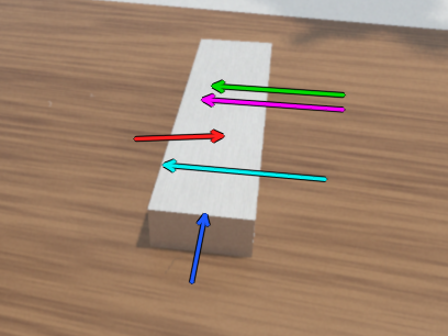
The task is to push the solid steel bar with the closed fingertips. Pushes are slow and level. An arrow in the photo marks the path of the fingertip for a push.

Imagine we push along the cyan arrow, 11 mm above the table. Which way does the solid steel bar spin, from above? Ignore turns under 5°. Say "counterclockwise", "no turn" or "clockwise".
clockwise
